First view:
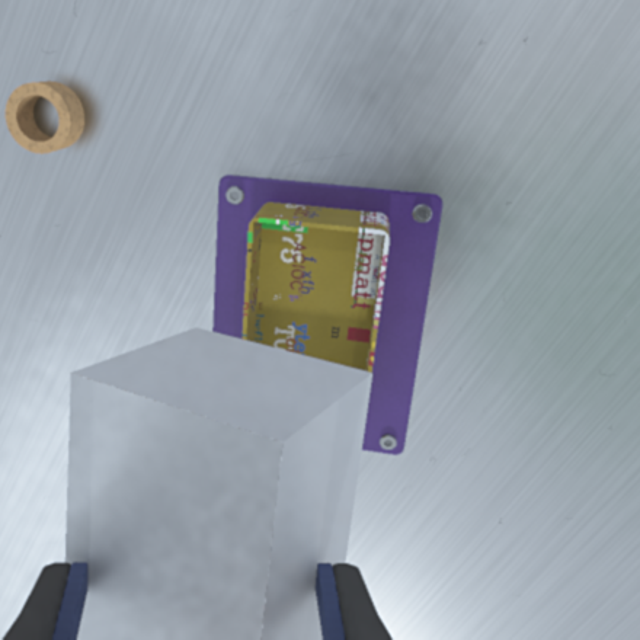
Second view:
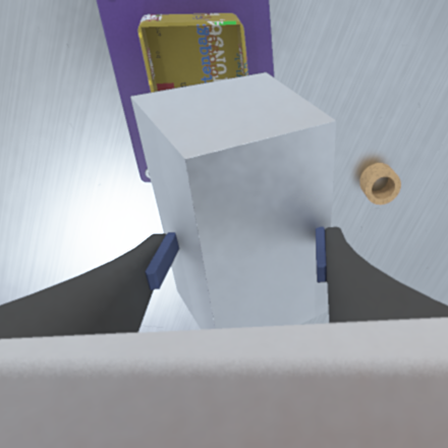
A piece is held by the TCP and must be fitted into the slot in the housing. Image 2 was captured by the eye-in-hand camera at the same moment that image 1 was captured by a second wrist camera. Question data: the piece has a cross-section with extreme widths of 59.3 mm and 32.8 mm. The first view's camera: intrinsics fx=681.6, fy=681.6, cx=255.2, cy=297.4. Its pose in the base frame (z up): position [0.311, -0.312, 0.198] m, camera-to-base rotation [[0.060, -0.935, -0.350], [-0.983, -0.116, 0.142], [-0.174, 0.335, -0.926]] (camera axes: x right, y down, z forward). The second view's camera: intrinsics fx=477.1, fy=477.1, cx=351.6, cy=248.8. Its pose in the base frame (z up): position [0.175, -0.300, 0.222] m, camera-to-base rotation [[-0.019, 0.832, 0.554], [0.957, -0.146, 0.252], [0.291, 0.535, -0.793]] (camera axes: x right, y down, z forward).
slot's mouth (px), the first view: [308, 335]
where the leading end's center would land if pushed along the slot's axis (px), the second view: [204, 106]
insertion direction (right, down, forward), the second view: [-0.29, -0.53, 0.79]
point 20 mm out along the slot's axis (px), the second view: [206, 125]

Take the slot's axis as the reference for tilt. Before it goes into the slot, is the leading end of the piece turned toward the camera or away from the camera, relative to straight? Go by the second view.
toward

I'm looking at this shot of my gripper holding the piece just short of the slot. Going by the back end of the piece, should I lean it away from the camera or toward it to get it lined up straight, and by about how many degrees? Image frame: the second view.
Toward the camera, 7.2°
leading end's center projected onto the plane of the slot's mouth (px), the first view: [307, 338]
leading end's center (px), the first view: [261, 509]
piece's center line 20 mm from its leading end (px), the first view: [197, 566]

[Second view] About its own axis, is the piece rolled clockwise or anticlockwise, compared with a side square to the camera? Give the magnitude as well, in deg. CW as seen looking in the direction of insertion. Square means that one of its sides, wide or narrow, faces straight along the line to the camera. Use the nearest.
27.9° clockwise
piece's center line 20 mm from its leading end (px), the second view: [251, 229]

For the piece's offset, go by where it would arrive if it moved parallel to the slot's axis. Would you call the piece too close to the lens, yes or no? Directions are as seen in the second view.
Yes

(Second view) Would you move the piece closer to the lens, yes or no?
No
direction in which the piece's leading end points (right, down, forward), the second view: [-0.59, -0.55, 0.59]
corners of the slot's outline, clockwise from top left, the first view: [253, 221], [385, 235], [358, 439], [241, 422]

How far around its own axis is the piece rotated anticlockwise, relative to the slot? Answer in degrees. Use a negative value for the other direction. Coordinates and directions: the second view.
0.4
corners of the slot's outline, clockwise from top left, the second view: [140, 26], [240, 24], [255, 174], [173, 183]
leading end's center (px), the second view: [217, 191]

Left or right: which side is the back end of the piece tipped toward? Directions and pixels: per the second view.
Right

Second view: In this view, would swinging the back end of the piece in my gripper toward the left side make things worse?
No
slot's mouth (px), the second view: [204, 109]

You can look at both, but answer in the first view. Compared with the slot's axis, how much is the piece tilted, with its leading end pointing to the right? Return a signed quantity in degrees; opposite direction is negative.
20.3
